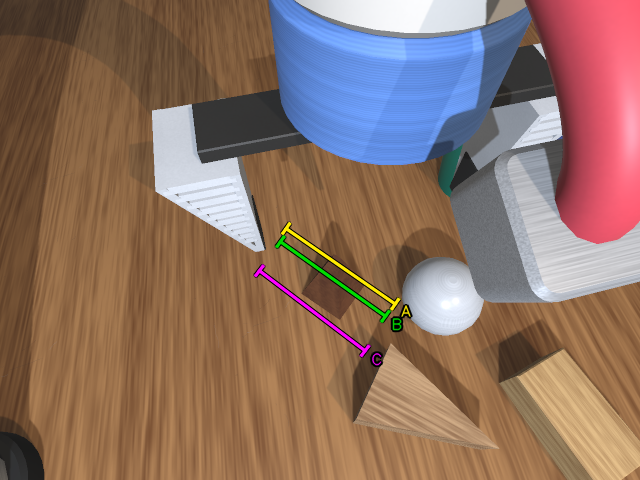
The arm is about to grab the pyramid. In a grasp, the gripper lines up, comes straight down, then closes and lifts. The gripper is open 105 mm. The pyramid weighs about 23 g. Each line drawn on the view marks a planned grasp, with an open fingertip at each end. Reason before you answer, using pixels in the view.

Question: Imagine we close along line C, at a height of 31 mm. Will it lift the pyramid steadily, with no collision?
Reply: Open fingertips: (259, 270) and (365, 350)
Way in: clear.
Between the pads: nothing. They close 17 mm to the side of it.
Answer: No
